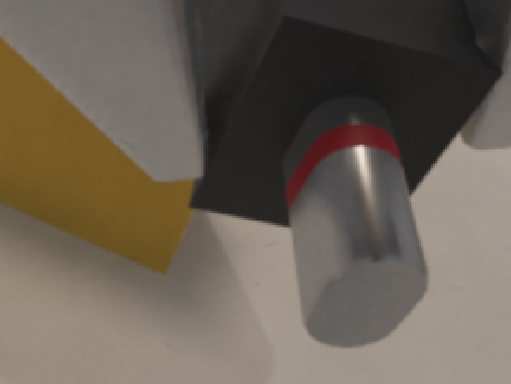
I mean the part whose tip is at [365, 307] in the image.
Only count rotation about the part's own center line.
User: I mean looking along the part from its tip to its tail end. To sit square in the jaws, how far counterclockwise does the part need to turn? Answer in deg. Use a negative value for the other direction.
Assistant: 22
